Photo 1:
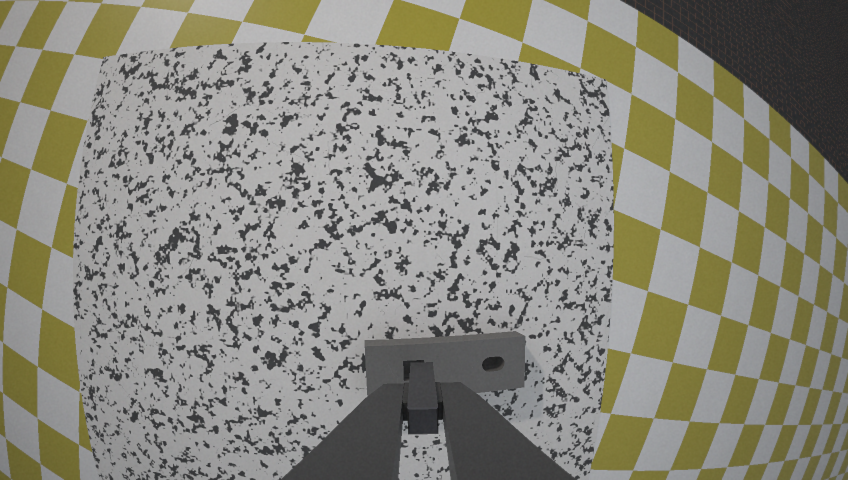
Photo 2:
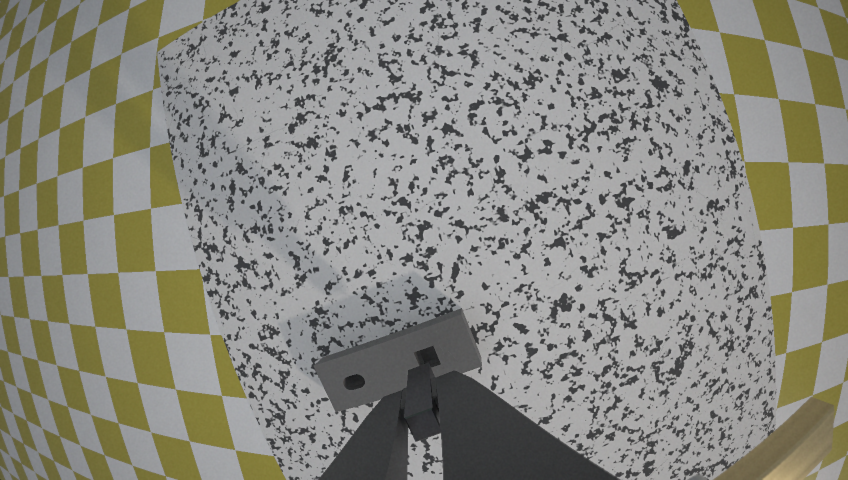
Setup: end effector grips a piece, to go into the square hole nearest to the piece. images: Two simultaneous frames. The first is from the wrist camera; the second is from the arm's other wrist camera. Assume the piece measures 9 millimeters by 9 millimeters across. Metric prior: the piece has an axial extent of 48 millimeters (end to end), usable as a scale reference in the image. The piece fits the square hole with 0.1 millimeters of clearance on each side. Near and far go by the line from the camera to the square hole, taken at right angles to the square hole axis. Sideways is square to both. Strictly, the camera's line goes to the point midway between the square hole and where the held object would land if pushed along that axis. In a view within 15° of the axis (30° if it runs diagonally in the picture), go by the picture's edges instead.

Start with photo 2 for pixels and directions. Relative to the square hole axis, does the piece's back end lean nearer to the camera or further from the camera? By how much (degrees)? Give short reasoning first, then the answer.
Tip at (422, 375)
30 mm back along its center line: (423, 402)
If it were straight, that would be at (412, 407)
The difference has a component of 7.2 px nearer to the camera
At about 2.57 px/mm, that's 7.2 / 2.57 = 2.8 mm
Its back end leans asin(2.8 / 30) = 5° that way, so its tip points further from the camera
Final answer: 5 degrees nearer

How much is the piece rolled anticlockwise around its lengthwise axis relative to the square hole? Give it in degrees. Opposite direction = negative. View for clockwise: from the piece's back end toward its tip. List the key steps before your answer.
Across its tip, its midline runs from (413, 378) to (431, 372)
Matched to the square hole, that would run from (413, 378) to (431, 372)
So it's rolled about 0°
Final answer: 0

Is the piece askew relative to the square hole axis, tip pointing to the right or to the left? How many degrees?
6 degrees left

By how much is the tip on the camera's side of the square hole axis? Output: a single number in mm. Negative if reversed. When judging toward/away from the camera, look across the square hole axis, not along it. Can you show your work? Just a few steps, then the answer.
Photo 2: tip at (422, 375), square hole at (427, 358)
Photo 1: tip at (421, 372), square hole at (413, 370)
Let g be the gap along the axis, d the offset away from photo 2's camera, and s the offset to the right in photo 2
s ≈ 0.2 mm
In photo 2 it looks 7.3 mm out along the axis: 0.35 g + 0.94 d = 7.3
In photo 1 it looks 2.0 mm out along the axis: 0.31 g - 0.5 d - 0.81 s = 2.0
Solving: g = 12.2 mm, d = 3.2 mm
Final answer: -3.2

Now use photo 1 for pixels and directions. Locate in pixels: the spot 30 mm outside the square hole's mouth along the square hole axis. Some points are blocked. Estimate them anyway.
(423, 393)

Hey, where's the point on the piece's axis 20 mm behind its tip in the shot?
(422, 389)

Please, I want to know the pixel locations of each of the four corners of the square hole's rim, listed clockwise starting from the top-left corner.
(403, 360), (424, 359), (424, 379), (403, 380)

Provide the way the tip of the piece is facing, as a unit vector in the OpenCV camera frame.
[-0.01, 0.02, 1.00]

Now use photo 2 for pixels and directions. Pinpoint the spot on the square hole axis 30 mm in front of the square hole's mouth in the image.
(419, 385)

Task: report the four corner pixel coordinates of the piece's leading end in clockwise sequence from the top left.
(409, 370), (428, 363), (435, 380), (417, 387)

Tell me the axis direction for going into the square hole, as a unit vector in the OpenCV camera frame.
[0.11, -0.05, 0.99]

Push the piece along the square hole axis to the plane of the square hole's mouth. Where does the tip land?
(425, 365)

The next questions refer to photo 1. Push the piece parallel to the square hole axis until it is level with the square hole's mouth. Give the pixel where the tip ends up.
(417, 364)

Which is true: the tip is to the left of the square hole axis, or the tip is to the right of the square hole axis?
Right

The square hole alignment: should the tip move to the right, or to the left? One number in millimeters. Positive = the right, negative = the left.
-2.7
